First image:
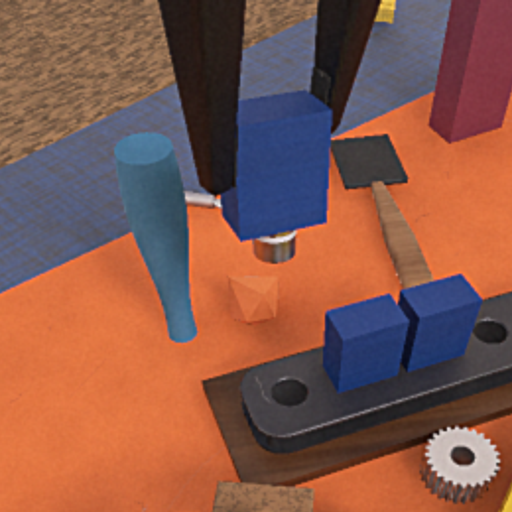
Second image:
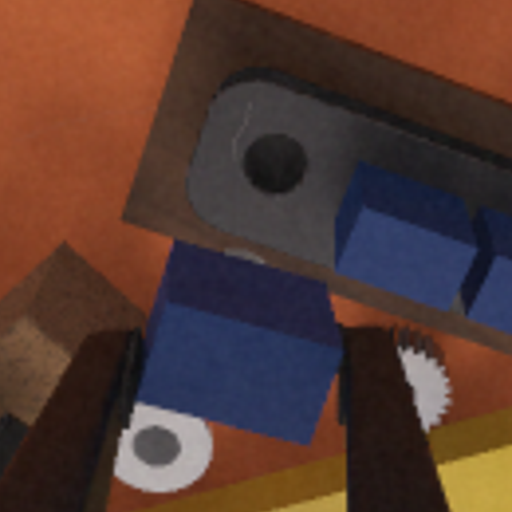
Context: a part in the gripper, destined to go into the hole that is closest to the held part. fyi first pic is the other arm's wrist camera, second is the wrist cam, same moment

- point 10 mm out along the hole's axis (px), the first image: (289, 370)
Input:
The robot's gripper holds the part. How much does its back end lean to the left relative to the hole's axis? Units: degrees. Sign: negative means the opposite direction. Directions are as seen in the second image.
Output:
-4.4
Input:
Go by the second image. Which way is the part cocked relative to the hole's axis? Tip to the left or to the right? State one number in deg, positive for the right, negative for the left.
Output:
-4.4
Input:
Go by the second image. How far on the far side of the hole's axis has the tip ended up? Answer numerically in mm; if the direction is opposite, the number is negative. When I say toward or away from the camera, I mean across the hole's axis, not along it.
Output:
-0.6
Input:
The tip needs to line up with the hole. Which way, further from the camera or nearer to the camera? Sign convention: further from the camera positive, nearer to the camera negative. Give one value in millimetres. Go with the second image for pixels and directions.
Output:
0.6
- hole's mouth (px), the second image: (275, 164)
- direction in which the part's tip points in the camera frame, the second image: [-0.12, -0.33, 0.94]
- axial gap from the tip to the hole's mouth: 54.9 mm
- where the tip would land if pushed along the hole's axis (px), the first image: (279, 394)
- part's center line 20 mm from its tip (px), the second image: (238, 336)
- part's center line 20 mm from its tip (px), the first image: (272, 169)
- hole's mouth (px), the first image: (289, 391)
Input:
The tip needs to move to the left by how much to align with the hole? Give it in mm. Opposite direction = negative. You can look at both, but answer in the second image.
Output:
-3.7
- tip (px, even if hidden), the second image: (235, 283)
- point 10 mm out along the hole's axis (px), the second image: (273, 183)
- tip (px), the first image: (274, 252)
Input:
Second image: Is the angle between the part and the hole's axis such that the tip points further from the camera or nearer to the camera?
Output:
further
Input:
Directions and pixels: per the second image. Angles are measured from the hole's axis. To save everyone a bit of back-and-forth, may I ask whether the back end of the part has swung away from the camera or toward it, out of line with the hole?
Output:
Toward
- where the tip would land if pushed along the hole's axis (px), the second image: (256, 158)
